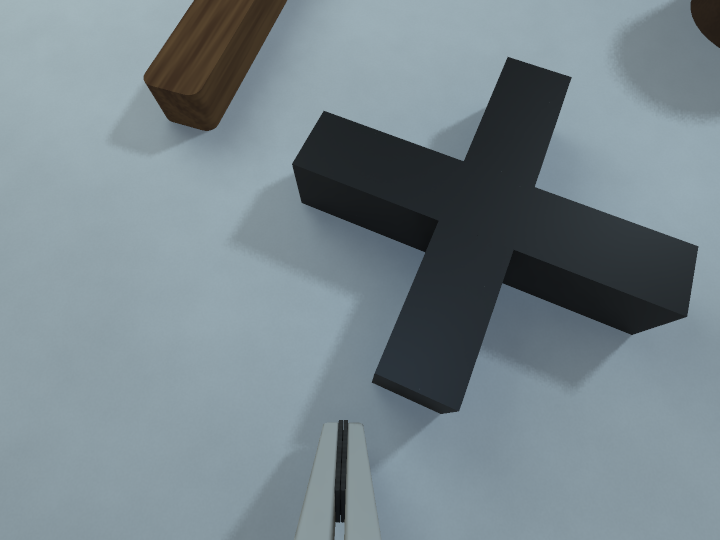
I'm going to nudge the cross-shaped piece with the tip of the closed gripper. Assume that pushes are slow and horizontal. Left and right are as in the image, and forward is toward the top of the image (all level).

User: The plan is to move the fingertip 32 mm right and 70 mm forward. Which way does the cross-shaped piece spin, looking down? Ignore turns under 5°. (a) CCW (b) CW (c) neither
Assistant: b
